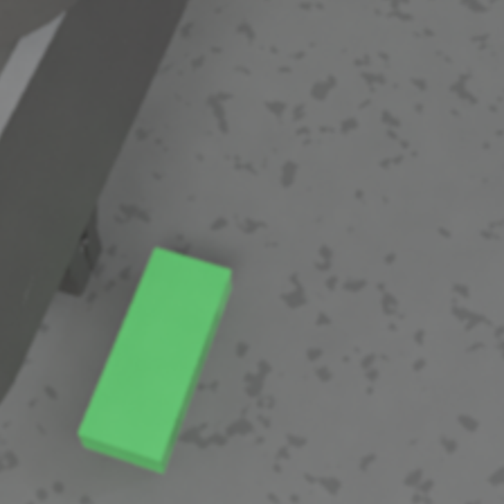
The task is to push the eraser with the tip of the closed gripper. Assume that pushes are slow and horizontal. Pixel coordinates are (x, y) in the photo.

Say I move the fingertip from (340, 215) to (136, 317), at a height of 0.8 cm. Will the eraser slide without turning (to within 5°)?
No.
